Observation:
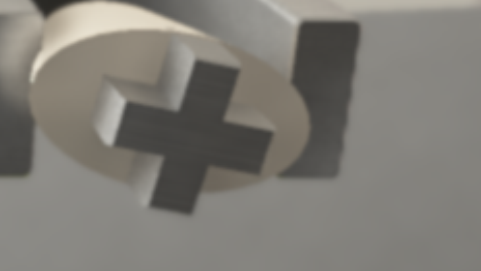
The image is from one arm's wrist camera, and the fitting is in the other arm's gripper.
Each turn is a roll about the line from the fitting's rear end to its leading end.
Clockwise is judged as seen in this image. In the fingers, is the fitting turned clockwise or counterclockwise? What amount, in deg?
11° clockwise

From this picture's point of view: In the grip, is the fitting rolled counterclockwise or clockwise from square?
Clockwise

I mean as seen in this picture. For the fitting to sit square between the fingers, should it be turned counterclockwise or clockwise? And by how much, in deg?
11° counterclockwise
